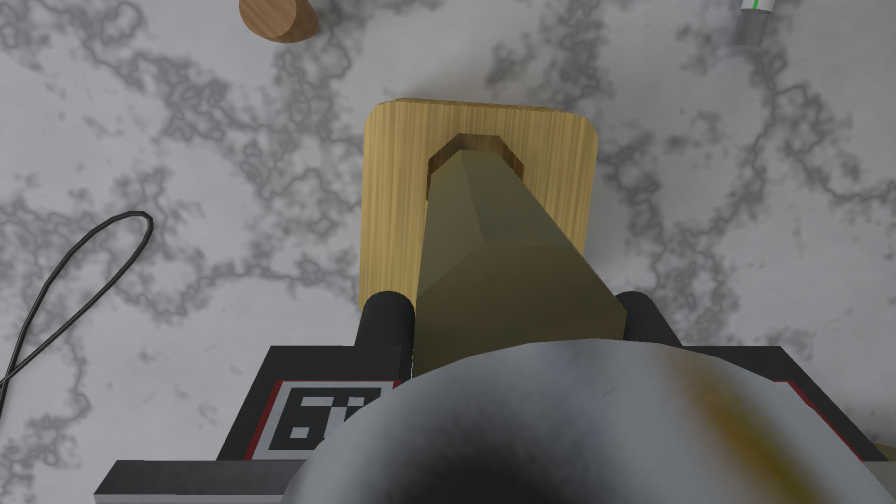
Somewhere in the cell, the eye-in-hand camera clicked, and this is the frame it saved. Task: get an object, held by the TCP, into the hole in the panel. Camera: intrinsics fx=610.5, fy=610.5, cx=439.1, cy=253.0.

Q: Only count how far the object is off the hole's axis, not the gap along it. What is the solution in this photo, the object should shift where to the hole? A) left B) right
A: B

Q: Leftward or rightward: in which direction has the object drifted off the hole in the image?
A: Leftward

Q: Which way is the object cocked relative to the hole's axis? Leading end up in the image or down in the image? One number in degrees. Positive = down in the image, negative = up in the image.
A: 0

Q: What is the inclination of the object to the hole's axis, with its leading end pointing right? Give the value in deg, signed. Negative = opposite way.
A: 0

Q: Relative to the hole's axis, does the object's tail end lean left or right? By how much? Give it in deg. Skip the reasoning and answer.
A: 0°

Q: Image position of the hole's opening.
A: (474, 183)

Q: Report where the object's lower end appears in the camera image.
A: (474, 195)

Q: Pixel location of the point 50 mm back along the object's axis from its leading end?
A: (483, 224)

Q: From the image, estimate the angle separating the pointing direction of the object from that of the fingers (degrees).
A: 8°

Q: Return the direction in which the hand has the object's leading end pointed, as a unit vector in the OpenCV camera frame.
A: [0.00, -0.27, 0.96]

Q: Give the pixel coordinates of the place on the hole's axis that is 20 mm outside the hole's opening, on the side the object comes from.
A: (477, 191)

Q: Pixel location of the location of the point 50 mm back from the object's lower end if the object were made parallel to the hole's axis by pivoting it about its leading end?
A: (483, 224)

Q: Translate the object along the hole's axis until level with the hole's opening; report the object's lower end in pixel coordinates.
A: (472, 188)

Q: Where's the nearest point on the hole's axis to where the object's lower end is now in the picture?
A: (477, 189)

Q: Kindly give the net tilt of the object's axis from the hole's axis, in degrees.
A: 0°
